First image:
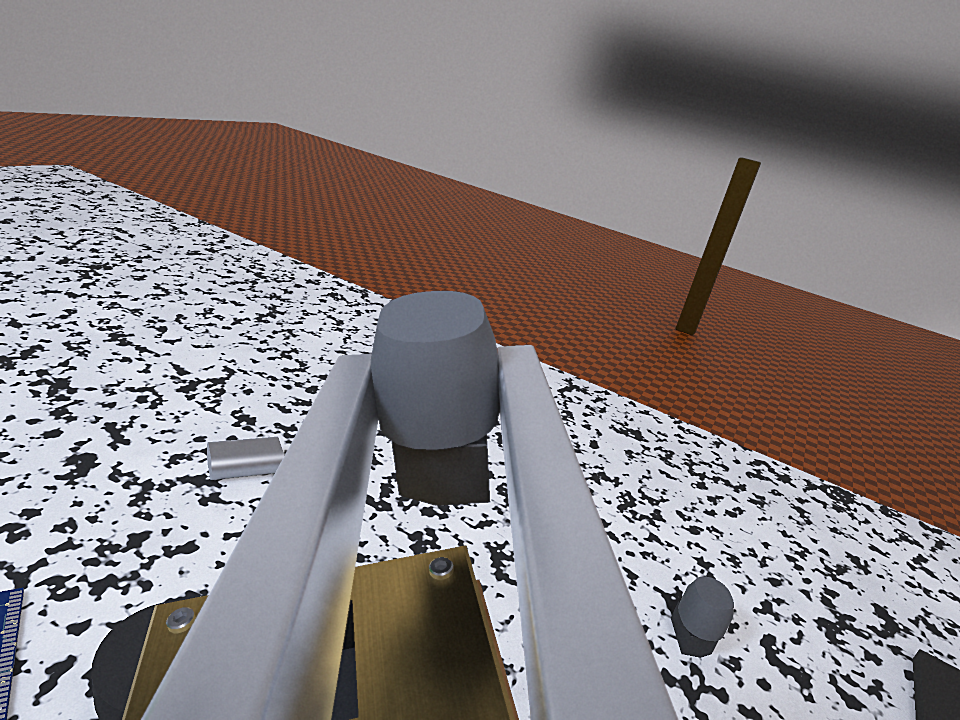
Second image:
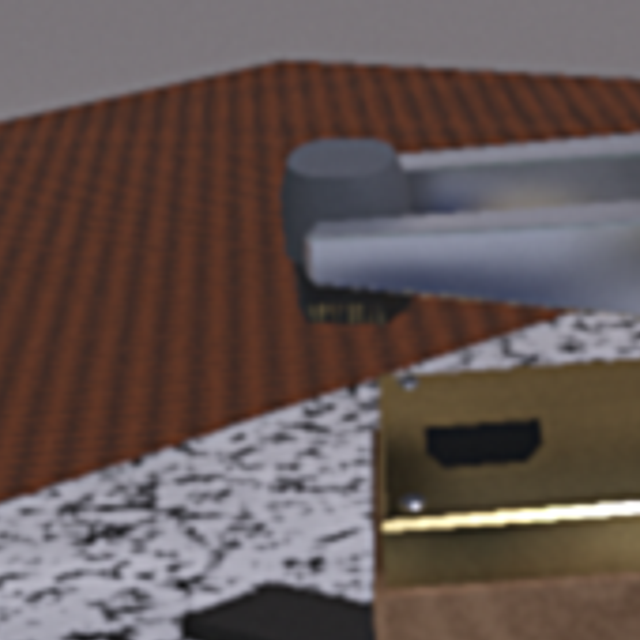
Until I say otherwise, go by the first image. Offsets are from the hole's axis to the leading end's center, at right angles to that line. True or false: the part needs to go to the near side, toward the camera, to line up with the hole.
True

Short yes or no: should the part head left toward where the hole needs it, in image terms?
Yes

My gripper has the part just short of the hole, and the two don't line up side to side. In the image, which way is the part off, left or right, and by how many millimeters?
Right, 27 mm

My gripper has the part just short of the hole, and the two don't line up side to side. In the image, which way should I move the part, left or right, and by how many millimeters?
Left, 27 mm

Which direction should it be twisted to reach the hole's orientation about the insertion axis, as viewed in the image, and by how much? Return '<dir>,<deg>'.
counterclockwise,11

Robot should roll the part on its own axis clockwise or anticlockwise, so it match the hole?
anticlockwise

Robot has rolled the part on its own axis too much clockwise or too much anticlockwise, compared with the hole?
clockwise
